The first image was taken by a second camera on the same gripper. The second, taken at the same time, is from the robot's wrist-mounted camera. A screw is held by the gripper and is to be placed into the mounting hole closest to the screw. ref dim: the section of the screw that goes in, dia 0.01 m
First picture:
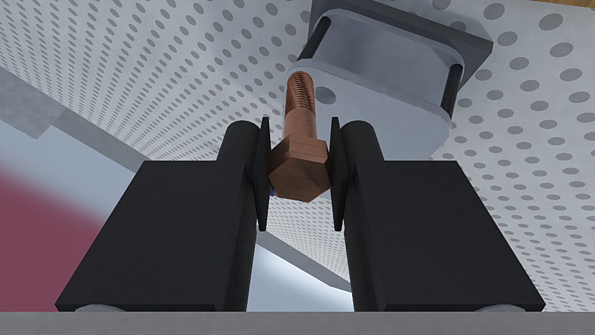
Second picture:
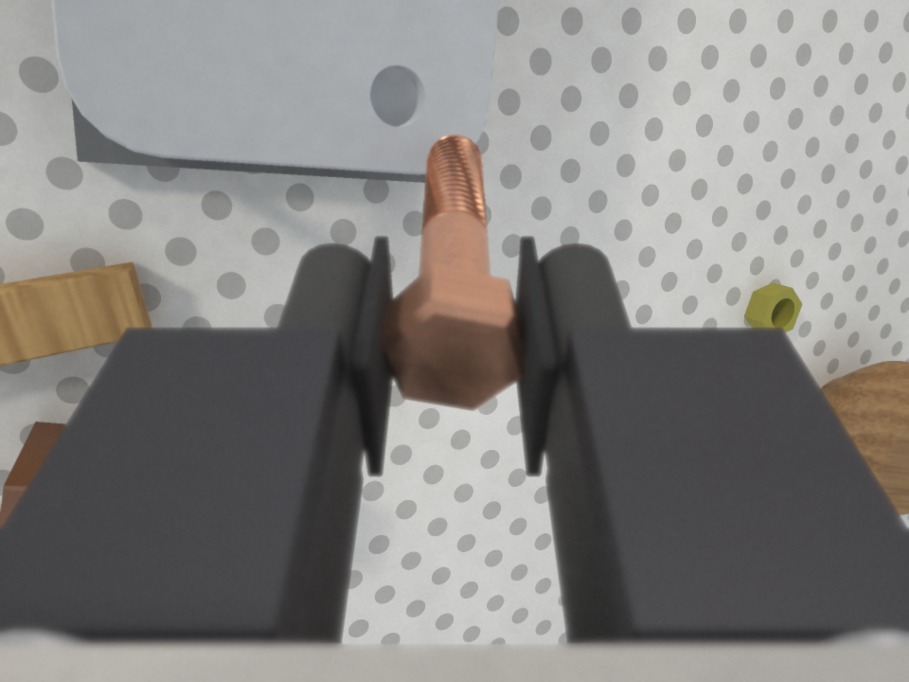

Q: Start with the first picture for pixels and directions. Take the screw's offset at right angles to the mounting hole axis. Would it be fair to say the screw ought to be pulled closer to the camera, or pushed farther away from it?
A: pushed

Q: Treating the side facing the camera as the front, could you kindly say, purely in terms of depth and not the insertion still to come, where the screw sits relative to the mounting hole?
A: In front of it

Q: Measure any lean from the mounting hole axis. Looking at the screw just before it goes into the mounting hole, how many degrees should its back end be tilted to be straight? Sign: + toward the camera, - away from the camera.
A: -28°

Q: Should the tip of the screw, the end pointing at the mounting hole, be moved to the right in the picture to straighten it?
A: Yes

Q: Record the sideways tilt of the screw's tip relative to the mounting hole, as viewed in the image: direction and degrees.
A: Left, 14°

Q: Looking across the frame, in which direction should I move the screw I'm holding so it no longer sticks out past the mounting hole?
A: To the right.

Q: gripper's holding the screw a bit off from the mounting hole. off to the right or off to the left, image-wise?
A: to the left
